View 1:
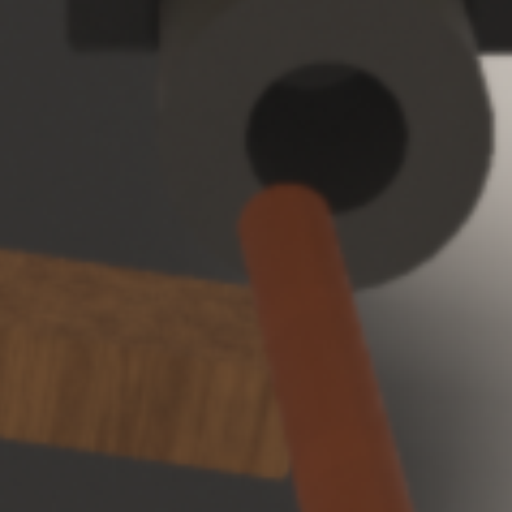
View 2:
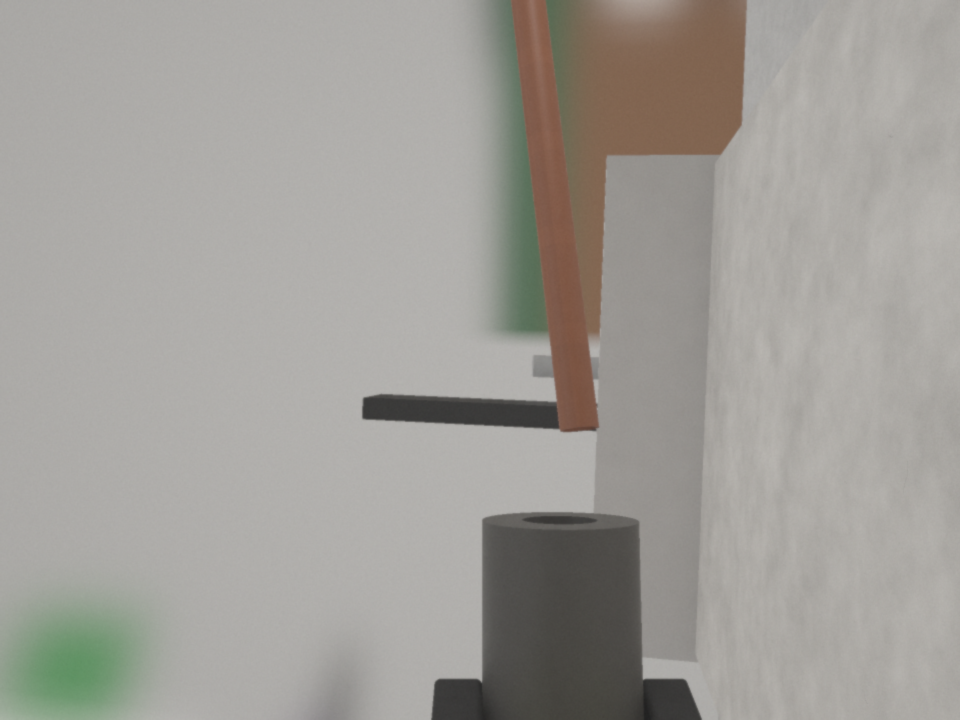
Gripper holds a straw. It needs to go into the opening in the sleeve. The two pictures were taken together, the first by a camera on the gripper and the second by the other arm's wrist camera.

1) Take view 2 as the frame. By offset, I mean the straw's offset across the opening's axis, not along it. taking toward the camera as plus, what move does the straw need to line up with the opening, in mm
+1.6 mm
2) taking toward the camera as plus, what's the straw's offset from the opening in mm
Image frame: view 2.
-1.6 mm
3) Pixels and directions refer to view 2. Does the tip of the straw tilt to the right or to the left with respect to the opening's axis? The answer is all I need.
right
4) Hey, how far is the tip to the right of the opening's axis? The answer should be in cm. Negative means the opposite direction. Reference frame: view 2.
0.36
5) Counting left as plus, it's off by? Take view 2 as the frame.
-3.6 mm
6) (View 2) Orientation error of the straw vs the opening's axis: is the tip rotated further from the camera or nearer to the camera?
nearer
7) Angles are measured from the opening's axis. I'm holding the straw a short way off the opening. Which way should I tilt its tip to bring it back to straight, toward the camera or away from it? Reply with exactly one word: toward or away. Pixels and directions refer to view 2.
away
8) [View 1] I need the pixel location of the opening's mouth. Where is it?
(326, 139)
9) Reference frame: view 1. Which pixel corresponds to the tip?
(285, 225)
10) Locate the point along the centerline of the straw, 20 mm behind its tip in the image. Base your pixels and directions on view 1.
(320, 367)
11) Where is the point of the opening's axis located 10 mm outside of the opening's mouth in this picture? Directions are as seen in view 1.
(333, 185)
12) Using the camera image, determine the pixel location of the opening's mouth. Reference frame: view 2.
(559, 519)
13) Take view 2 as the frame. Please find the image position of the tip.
(579, 429)
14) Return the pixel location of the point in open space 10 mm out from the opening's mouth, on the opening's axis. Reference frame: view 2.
(558, 460)
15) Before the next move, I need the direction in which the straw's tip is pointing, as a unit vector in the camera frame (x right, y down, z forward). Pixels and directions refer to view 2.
[0.09, 0.97, -0.22]
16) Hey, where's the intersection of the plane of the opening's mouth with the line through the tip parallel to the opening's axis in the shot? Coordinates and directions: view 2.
(580, 519)
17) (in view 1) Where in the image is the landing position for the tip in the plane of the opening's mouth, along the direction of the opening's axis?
(278, 152)
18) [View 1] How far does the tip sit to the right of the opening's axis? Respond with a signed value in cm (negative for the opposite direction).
-0.39
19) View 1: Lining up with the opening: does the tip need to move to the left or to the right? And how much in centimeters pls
0.39 cm right
